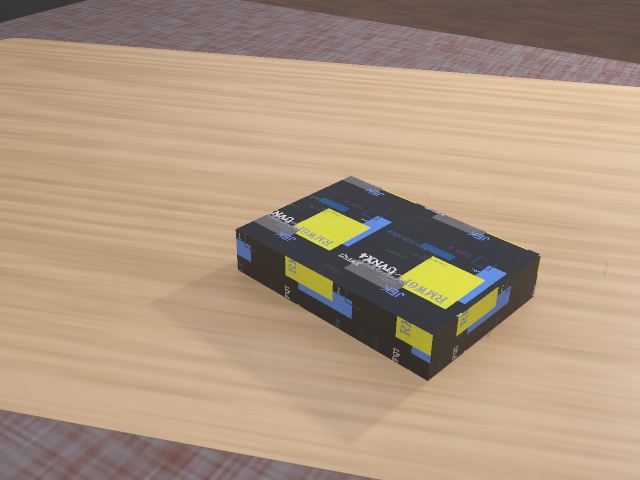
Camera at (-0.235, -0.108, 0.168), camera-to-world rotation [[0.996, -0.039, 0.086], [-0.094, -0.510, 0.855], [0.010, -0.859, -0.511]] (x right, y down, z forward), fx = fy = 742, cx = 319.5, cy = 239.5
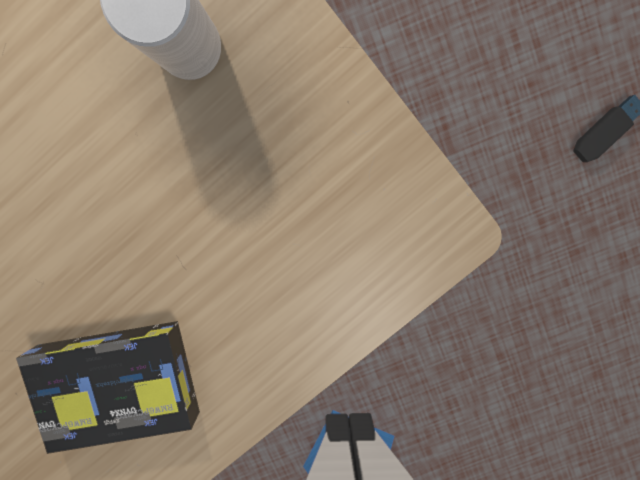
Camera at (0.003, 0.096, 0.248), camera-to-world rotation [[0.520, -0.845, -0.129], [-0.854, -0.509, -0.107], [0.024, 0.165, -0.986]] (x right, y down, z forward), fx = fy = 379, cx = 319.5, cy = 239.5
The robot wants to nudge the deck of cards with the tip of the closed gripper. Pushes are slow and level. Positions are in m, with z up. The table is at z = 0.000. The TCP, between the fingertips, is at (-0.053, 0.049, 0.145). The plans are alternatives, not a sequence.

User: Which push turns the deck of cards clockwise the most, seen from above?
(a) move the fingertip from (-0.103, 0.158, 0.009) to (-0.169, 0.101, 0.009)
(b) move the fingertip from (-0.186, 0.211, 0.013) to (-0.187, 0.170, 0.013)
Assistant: (a)

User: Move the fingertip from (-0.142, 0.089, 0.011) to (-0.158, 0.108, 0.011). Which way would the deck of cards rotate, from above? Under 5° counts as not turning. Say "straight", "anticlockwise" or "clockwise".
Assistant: straight

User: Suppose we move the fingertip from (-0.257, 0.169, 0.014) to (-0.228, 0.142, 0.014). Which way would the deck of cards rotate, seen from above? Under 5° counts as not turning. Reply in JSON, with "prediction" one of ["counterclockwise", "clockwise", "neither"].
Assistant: {"prediction": "counterclockwise"}
